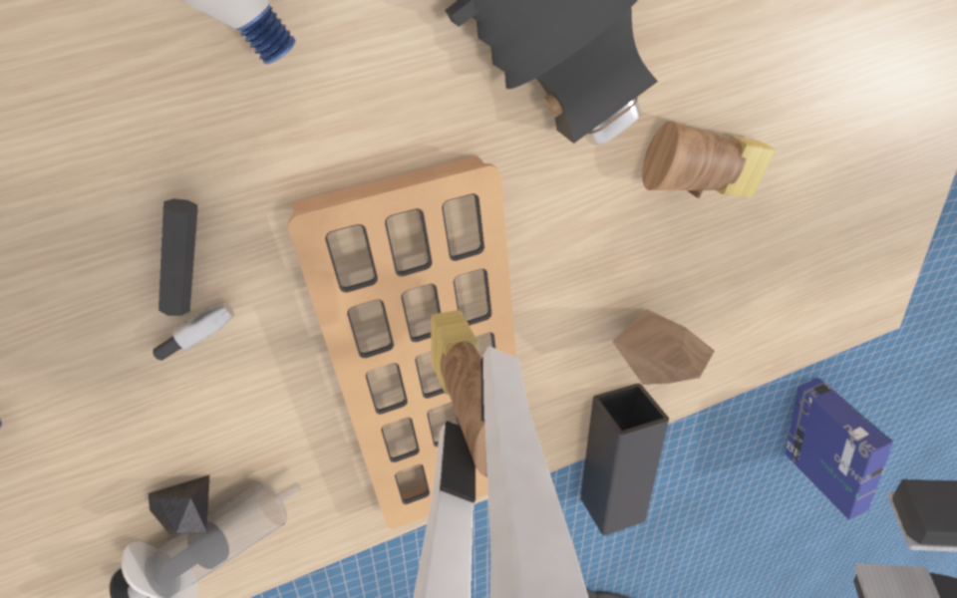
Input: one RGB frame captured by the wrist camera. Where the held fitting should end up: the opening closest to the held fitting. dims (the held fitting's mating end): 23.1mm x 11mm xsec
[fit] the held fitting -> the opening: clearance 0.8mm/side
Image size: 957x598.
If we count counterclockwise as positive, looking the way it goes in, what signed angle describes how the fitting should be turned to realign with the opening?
8°
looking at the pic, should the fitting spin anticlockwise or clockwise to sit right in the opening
anticlockwise
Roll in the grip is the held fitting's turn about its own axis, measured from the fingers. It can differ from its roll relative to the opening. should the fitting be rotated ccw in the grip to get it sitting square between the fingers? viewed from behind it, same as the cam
no
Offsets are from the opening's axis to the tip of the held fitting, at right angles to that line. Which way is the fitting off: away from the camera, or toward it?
toward
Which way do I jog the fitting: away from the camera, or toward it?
away
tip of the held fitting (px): (445, 336)
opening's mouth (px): (423, 313)
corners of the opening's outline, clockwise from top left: (402, 293), (433, 284), (442, 332), (413, 341)
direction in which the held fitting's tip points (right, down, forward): [-0.35, -0.55, 0.76]
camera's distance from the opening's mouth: 25.2 cm
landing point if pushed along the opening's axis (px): (425, 298)
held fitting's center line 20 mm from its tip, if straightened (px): (463, 372)
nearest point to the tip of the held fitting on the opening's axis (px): (442, 352)
